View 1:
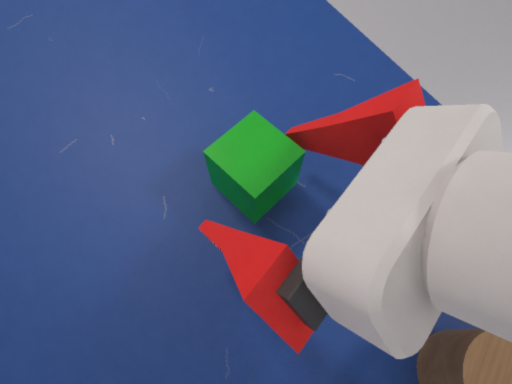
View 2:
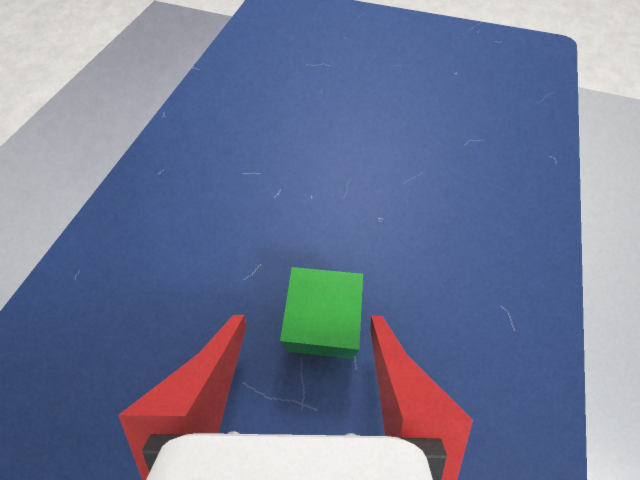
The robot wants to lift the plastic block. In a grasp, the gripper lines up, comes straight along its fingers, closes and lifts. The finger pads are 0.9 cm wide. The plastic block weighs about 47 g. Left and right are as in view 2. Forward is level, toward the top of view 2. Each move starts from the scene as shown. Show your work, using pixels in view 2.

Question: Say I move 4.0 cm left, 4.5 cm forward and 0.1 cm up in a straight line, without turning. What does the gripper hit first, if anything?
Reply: Path of the gripper's tip: (307, 321) to (241, 243)
Height above the table: 2.4 cm to 2.5 cm
After 0.9 cm, a finger hits the plastic block at (359, 303).
Answer: The plastic block

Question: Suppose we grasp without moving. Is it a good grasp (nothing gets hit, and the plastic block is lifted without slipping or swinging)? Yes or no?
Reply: Open fingertips: (245, 321) and (370, 321)
Their height above the table: 2.4 cm
Way in: clear.
The fingers overlap it by 2.1 cm from their tips.
Width at the pads: 3.8 cm
Once gripped, the pads press on it head-on.
Weight: about 47 g
Center of mass: (323, 314)
The pads can hold that.
Answer: Yes

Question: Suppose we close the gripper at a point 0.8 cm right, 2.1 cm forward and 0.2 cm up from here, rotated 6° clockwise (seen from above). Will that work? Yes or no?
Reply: Open fingertips: (263, 275) and (383, 287)
Their height above the table: 2.6 cm
Way in: clear.
The fingers overlap it by 2.3 cm from their tips.
Width at the pads: 3.6 cm
Once gripped, the pads press on it head-on.
Weight: about 47 g
Center of mass: (323, 314)
The pads can hold that.
Answer: Yes
